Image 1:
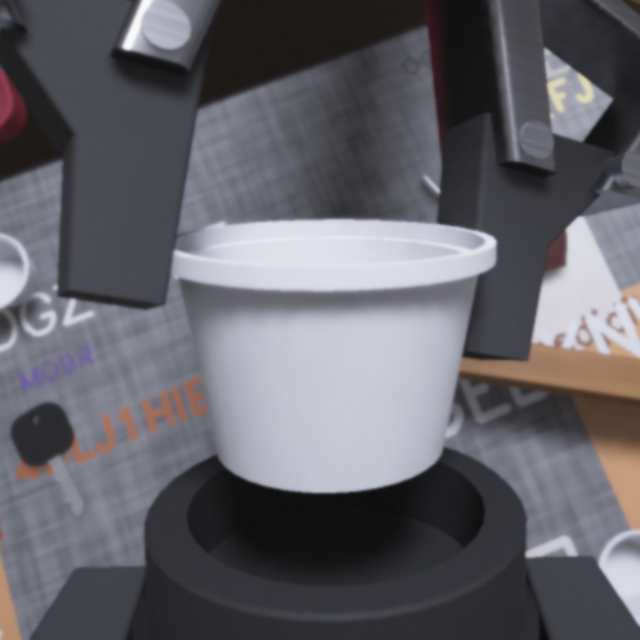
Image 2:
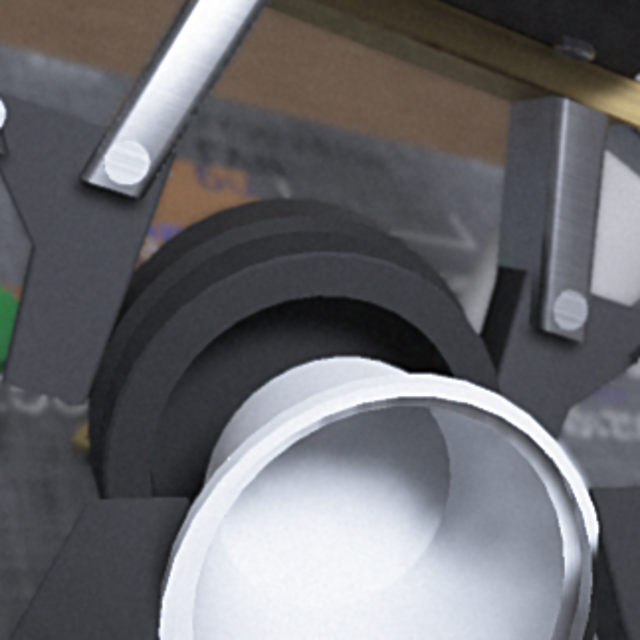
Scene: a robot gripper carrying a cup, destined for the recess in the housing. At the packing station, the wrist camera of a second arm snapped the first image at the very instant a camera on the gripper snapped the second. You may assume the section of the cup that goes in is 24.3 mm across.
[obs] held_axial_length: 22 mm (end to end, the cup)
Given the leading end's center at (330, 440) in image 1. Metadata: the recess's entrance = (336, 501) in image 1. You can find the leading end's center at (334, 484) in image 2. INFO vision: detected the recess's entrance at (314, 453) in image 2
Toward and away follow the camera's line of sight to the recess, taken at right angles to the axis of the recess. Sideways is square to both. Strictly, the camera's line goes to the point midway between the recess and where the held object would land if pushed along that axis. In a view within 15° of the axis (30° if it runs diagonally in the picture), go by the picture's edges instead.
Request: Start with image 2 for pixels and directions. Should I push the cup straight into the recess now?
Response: Yes. It's lined up and straight, so slide it straight in.
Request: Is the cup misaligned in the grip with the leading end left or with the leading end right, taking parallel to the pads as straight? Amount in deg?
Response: 14 deg left
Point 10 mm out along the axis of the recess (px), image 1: (336, 413)
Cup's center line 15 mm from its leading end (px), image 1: (329, 305)
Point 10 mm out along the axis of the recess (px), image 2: (335, 497)
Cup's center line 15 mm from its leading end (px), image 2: (372, 562)
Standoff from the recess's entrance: 0.007 m
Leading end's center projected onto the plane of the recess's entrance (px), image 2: (320, 455)
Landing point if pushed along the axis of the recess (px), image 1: (331, 501)
